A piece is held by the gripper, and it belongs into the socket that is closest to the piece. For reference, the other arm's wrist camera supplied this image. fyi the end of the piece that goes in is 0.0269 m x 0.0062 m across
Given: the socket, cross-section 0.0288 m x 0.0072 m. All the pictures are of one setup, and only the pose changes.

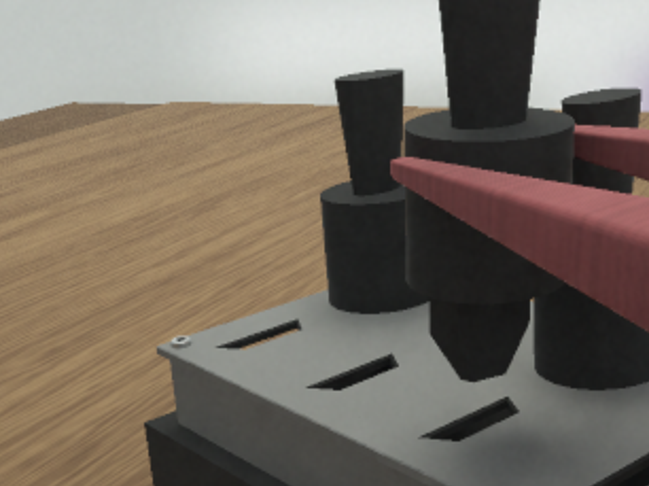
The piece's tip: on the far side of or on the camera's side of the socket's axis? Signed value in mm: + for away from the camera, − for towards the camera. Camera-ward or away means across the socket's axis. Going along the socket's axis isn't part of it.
-2.5

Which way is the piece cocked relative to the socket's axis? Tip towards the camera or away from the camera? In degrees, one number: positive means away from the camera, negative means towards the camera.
2
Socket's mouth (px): (477, 421)

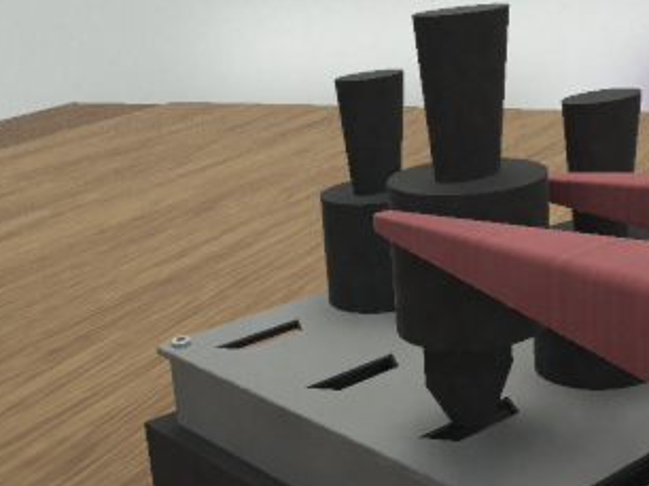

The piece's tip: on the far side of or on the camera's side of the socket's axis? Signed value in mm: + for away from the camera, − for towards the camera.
0.0

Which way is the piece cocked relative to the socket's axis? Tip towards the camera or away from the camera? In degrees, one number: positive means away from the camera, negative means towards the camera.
0
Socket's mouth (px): (477, 421)

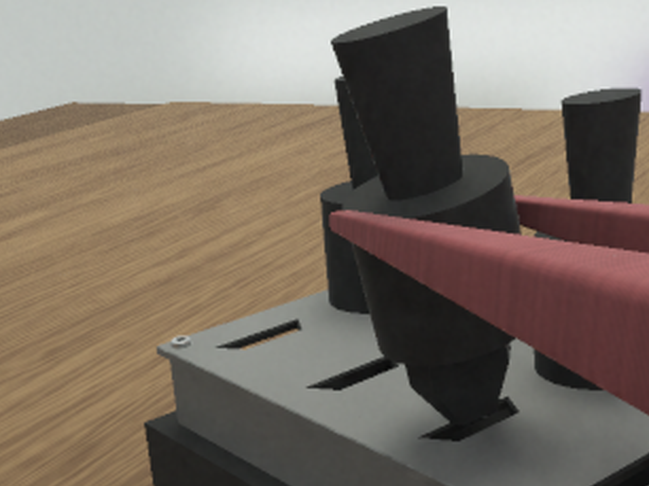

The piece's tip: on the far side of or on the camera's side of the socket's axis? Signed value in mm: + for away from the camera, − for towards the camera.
0.1

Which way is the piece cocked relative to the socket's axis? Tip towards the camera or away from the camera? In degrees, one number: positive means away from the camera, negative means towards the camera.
7
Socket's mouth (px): (477, 421)

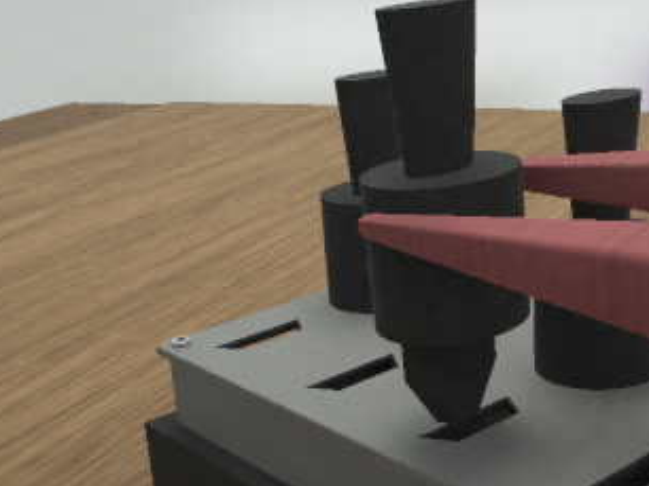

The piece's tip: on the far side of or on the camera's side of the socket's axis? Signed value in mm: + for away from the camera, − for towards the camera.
-1.8

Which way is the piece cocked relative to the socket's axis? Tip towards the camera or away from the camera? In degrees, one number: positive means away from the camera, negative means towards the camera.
0
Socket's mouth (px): (477, 421)

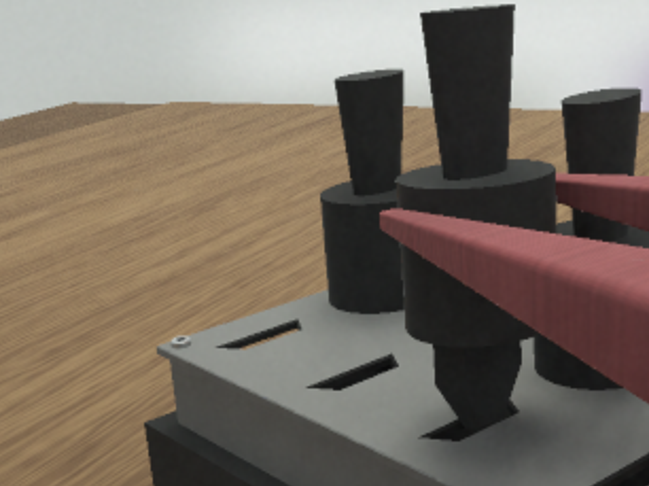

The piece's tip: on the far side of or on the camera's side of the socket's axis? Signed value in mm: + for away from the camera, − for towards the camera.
-0.8

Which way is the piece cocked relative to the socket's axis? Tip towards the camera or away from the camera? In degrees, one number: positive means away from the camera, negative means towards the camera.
-3
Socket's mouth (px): (477, 421)

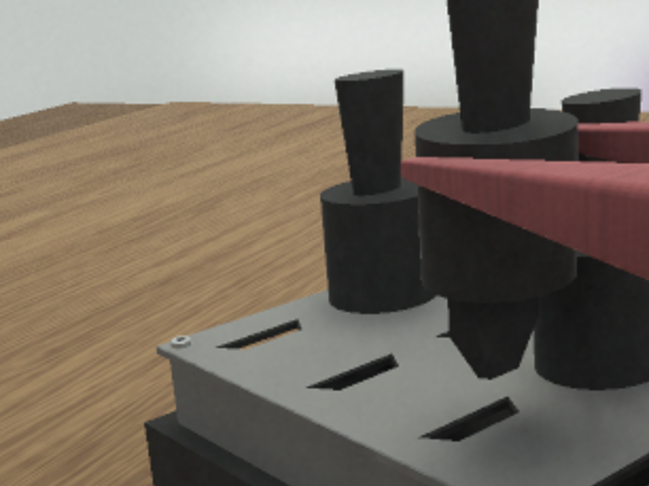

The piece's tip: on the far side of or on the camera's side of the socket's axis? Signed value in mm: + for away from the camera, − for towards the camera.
3.6

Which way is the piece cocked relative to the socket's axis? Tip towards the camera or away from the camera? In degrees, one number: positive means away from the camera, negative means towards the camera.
2
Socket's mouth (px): (477, 421)

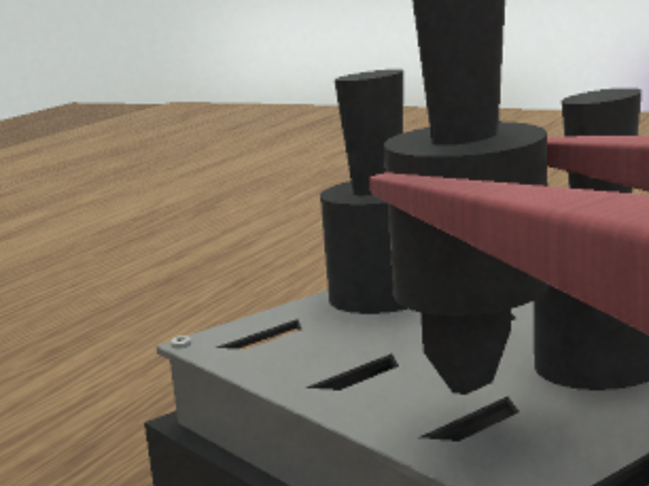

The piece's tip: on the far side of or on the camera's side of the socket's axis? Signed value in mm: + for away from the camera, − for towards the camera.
0.3

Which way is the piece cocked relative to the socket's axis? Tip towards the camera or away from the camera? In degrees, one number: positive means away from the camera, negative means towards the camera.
0
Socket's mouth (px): (477, 421)

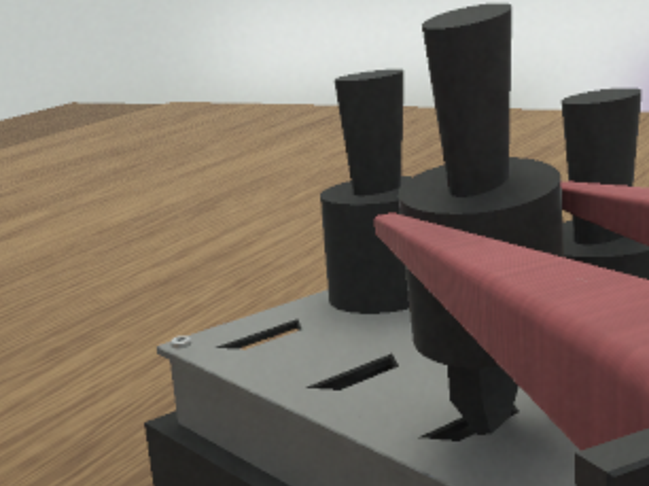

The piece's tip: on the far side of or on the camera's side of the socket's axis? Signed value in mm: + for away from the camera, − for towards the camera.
-3.1

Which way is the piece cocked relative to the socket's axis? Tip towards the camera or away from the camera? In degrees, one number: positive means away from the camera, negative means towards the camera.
5
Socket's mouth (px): (477, 421)
